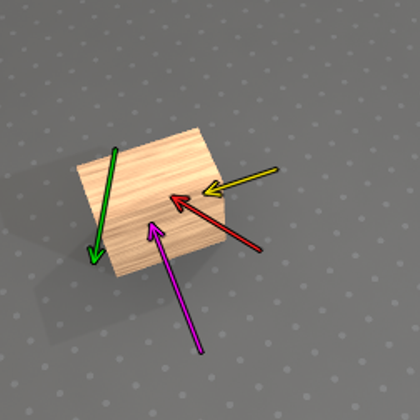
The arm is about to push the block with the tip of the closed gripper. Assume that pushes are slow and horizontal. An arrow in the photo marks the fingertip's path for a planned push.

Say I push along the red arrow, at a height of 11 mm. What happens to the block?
It slides, and turns counterclockwise by about 45° (seen from above).
